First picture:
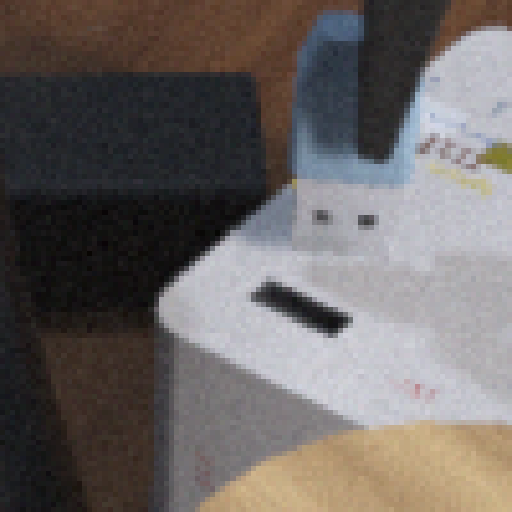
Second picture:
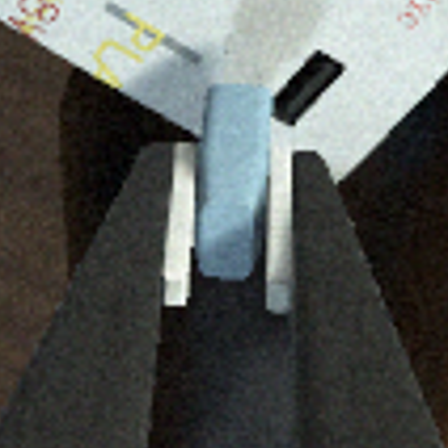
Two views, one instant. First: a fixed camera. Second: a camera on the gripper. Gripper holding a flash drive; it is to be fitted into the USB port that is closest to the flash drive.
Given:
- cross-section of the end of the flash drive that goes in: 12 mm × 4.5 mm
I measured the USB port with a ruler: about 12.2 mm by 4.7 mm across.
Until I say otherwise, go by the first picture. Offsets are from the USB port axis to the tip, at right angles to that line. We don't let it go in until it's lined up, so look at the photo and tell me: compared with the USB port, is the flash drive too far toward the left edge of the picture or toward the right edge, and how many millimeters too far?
Toward the right edge, 4 mm
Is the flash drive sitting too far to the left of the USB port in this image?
No
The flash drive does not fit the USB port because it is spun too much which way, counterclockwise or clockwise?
counterclockwise
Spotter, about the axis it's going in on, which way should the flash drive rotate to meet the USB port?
Clockwise
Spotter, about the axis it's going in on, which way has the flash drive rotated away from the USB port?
Counterclockwise
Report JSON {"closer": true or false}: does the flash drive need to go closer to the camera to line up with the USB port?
{"closer": true}
